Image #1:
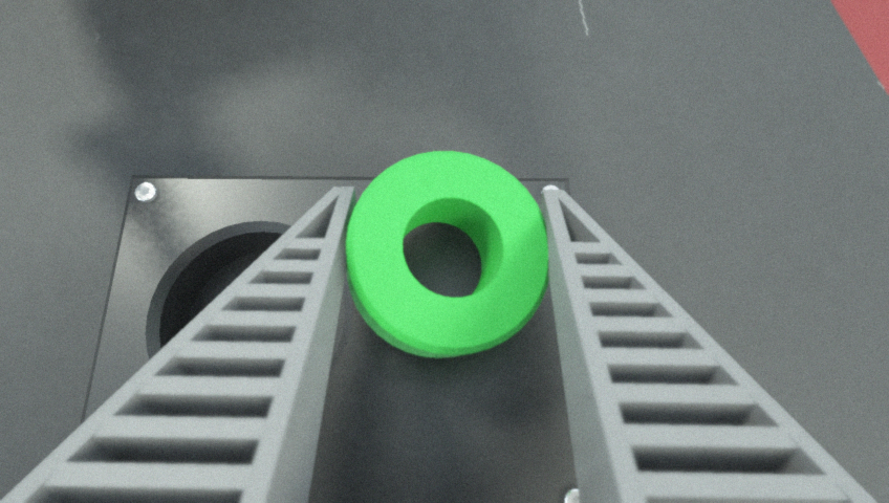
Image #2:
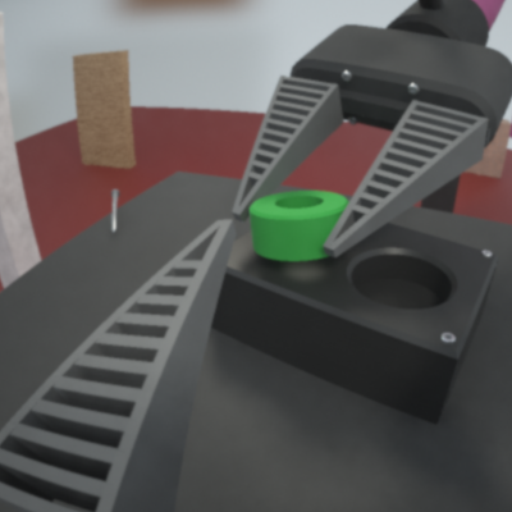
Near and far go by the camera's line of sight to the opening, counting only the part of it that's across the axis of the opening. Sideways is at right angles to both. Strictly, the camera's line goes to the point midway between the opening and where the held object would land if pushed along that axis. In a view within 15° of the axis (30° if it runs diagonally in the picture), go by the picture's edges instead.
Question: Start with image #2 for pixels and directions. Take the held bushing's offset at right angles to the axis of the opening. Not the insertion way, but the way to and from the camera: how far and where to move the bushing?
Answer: 7.9 mm closer to the camera
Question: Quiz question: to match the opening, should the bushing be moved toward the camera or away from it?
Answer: Toward it
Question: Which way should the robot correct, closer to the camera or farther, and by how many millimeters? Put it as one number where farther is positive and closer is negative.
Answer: -7.9 mm
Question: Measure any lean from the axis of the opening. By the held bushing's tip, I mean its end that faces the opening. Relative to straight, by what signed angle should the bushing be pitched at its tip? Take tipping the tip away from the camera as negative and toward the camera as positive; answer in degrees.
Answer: -8°
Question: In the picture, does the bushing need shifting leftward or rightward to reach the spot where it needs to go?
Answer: It needs shifting rightward.
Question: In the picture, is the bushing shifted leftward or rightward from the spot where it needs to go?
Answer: It's shifted leftward.
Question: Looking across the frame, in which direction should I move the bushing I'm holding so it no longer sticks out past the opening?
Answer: To the right.
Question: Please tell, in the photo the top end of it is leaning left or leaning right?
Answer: left
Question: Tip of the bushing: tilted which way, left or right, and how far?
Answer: 6° to the right
